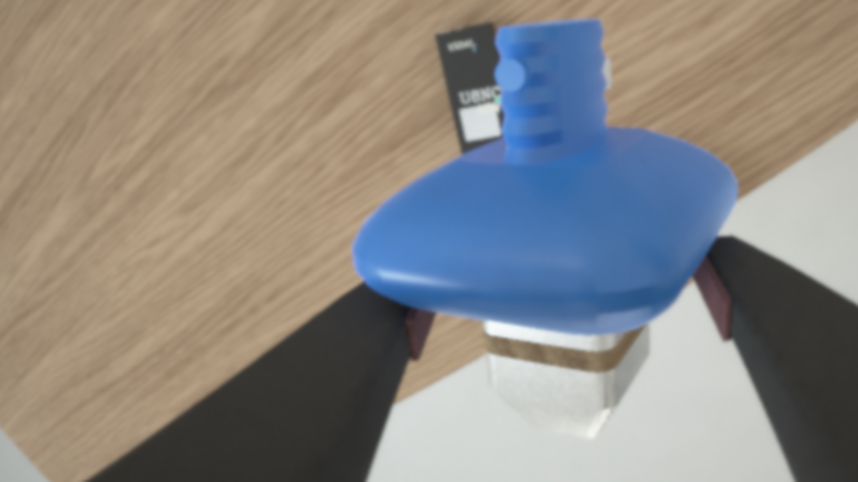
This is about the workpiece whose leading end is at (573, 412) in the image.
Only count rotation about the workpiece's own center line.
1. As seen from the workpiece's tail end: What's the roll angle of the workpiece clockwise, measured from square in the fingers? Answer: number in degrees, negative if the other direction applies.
24
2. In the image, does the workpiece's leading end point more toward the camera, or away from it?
Away
